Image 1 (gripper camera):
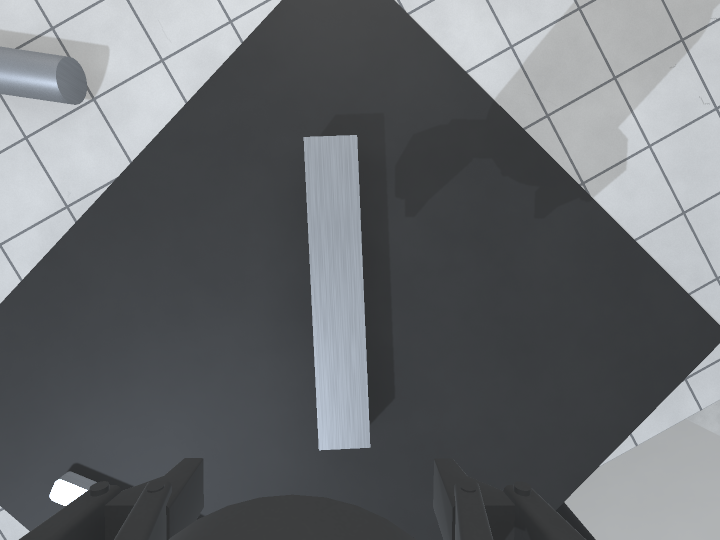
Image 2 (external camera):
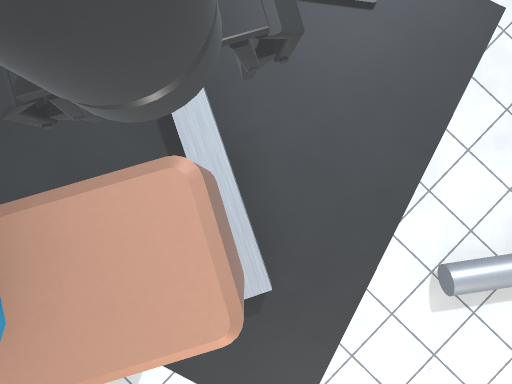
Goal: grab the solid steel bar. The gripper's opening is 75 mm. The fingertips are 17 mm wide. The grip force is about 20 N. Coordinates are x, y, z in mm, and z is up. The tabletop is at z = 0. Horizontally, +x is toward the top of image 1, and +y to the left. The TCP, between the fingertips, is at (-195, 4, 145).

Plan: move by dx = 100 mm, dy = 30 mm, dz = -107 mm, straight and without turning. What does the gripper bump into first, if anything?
Nothing
